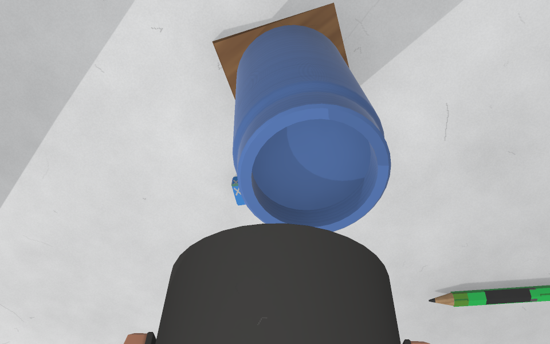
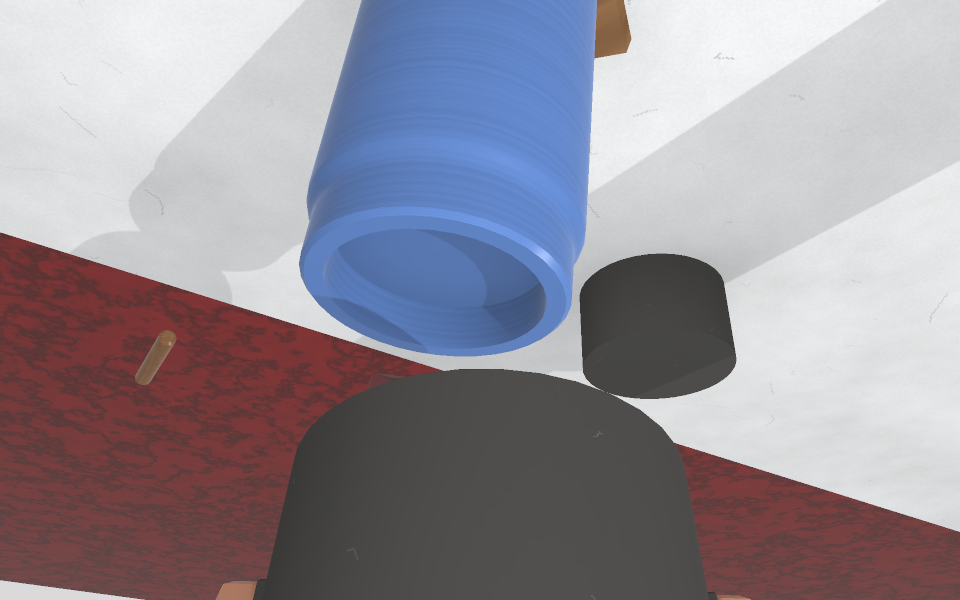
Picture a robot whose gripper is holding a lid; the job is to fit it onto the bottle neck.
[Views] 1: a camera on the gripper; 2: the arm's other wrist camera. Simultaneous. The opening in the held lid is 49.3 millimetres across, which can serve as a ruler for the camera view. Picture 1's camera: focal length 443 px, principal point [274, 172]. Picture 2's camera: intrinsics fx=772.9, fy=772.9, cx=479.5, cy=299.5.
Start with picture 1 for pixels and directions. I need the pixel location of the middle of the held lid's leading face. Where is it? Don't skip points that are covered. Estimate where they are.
[279, 289]

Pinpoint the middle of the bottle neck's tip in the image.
[314, 177]

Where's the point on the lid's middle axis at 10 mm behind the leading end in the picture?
[278, 328]

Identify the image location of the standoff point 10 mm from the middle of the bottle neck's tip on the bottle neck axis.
[319, 195]

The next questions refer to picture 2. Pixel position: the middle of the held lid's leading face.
[487, 490]

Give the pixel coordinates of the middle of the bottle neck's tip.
[434, 295]

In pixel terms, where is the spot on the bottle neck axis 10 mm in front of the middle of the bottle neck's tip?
[426, 346]

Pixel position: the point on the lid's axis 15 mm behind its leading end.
[485, 597]

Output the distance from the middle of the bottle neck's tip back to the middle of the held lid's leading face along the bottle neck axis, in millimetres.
36.1 mm

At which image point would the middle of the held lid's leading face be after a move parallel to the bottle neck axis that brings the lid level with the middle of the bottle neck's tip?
[511, 272]

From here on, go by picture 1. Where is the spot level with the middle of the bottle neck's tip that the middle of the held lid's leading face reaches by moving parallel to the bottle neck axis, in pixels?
[272, 204]

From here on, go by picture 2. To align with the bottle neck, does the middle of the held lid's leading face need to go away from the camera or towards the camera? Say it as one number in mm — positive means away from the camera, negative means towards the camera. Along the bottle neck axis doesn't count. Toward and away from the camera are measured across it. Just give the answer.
10.7

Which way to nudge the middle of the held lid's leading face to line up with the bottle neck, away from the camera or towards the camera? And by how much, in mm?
away, 10.7 mm

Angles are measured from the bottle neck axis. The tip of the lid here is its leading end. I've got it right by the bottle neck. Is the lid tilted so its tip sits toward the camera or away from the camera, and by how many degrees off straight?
Tip away from the camera, 14°

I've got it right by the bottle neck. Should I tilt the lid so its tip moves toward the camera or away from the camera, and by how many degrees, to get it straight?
Tip toward the camera, 14°

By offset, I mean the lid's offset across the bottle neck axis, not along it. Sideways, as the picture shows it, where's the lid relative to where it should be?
Too far right

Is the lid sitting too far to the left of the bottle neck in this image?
No
